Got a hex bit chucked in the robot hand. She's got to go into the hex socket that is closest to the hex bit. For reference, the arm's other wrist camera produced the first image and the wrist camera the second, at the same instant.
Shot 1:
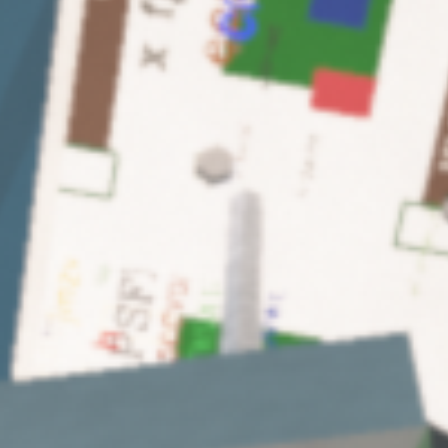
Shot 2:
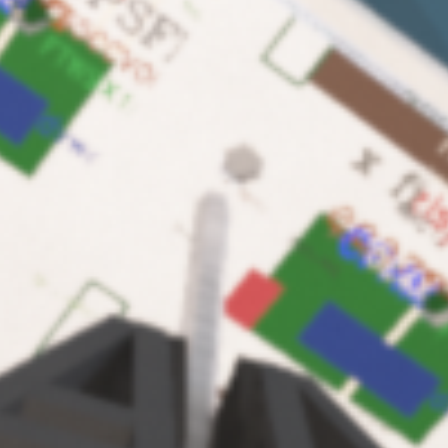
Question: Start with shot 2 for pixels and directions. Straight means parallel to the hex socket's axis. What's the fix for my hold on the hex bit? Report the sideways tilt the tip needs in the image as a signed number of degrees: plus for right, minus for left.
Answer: -2°
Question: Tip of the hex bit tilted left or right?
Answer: Right
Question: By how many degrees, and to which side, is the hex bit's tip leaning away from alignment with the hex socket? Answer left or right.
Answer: 2 degrees, right
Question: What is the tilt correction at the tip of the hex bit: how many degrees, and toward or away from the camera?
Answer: 2° toward the camera
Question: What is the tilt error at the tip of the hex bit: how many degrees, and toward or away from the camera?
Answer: 2° away from the camera
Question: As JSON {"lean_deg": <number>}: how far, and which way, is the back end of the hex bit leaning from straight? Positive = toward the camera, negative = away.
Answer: {"lean_deg": 2}
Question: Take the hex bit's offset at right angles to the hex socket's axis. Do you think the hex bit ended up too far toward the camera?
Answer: No
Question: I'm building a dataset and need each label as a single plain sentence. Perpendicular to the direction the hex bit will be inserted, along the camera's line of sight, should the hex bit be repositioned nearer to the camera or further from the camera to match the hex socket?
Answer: It should be repositioned nearer to the camera.
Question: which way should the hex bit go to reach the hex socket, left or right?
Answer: right
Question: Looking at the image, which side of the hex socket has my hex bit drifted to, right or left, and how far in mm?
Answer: Left, 3.0 mm
